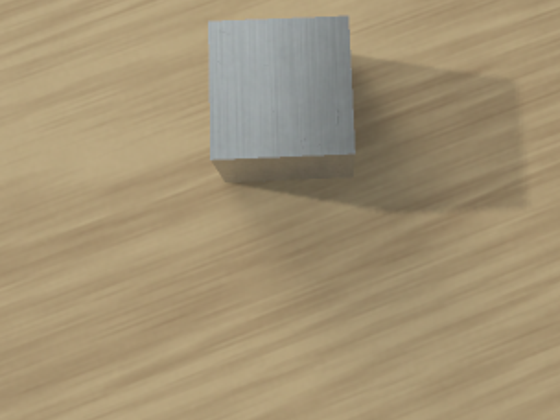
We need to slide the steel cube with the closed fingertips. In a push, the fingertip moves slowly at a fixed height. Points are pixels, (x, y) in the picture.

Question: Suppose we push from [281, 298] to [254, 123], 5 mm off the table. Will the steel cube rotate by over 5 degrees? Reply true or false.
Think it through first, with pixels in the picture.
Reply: In the picture, it goes mostly up.
The center of mass is at [284, 102]. Projected to the push's height, it's at [286, 113].
The push's line passes left of the center of mass.
Pushing up, left of the center of mass, turns it clockwise.
Answer: true
